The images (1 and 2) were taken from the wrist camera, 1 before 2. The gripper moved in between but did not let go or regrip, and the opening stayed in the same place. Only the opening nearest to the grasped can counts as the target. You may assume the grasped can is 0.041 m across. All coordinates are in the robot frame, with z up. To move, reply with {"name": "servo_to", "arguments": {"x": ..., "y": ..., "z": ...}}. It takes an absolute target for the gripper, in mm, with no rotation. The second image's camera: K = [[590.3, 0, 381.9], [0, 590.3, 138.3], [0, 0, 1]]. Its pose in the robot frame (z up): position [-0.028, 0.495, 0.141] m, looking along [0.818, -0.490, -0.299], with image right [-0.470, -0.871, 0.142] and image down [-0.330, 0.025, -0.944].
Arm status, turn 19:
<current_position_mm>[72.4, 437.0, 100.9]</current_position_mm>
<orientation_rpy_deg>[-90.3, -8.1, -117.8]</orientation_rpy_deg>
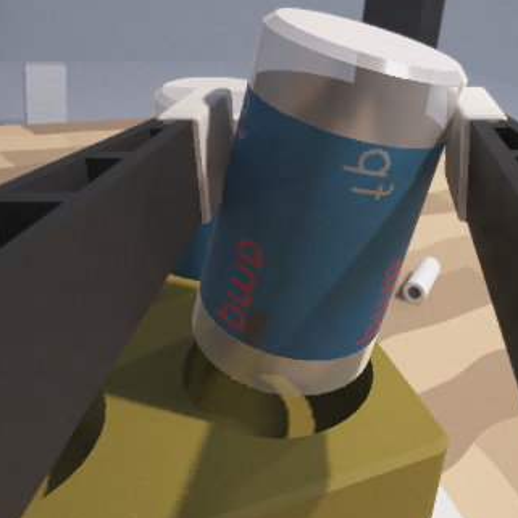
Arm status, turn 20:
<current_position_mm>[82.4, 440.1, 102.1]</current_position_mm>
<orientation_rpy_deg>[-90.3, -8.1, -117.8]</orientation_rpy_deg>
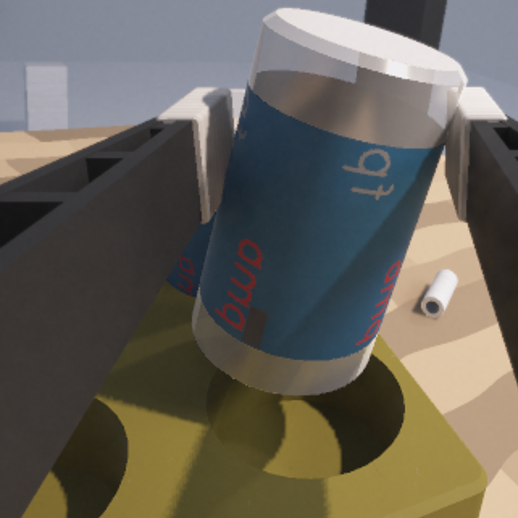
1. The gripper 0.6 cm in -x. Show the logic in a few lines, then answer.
Now at [82.4, 440.1, 102.1]
Move by [-6.0, 0.0, 0.0]
x: 82.4 - 6.0 = 76.4
y: 440.1 + 0.0 = 440.1
z: 102.1 + 0.0 = 102.1
Final answer: {"name": "servo_to", "arguments": {"x": 76.4, "y": 440.1, "z": 102.1}}
